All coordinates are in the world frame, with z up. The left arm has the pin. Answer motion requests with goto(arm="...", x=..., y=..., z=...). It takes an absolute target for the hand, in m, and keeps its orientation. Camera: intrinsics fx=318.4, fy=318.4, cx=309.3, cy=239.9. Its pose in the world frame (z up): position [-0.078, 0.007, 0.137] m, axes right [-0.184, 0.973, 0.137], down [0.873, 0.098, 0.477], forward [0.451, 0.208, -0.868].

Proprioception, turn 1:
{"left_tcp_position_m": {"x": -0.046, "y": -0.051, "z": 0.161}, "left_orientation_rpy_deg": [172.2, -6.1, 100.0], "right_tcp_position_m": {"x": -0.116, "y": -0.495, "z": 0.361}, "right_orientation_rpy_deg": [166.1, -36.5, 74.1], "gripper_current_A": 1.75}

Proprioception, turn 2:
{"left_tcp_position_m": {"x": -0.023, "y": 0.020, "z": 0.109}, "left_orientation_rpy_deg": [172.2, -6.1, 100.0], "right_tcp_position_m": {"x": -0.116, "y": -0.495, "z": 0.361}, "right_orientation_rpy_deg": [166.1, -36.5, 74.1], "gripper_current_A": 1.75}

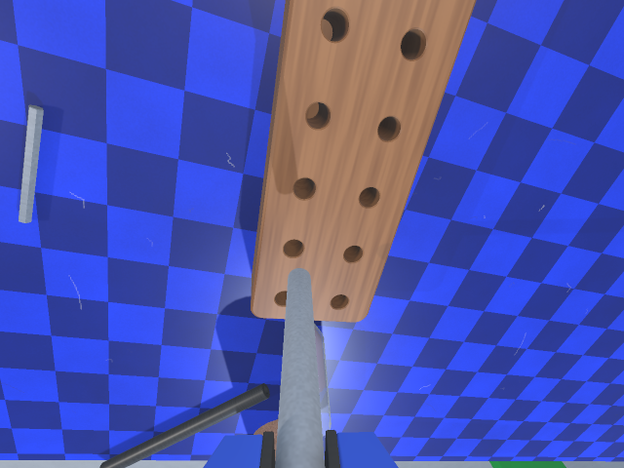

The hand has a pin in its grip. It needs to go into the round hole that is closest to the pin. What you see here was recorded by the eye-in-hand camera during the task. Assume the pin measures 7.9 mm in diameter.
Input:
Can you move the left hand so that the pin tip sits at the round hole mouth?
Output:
goto(arm="left", x=-0.023, y=0.020, z=0.089)

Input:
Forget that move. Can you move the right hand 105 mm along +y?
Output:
goto(arm="right", x=-0.116, y=-0.390, z=0.361)

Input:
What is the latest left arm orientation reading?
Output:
[172.2, -6.1, 100.0]
